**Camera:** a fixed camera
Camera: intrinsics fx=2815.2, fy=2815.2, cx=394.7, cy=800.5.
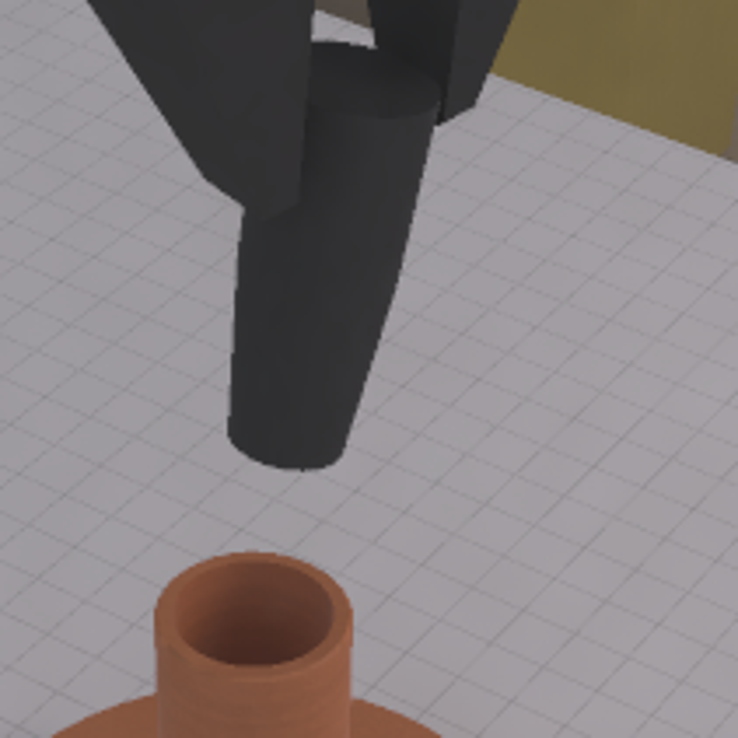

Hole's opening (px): [253, 612]
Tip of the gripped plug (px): [285, 439]
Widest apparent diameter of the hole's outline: 162 px
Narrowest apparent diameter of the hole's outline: 105 px
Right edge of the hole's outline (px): [334, 613]
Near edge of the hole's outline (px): [253, 666]
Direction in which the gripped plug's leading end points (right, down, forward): [-0.18, 0.79, 0.59]
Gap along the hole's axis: 16 mm
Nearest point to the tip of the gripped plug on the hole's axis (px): [253, 493]
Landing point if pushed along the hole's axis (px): [284, 559]
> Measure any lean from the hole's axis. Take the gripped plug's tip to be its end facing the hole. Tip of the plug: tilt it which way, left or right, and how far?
9° to the right
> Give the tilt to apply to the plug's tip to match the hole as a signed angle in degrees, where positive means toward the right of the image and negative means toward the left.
+9°
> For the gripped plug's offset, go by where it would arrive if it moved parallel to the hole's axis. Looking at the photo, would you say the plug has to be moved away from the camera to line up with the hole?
No
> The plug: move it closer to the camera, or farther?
Closer
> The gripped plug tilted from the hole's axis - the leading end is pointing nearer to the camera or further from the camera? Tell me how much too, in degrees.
7° nearer
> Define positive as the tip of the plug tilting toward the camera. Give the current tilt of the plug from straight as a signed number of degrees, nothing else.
7
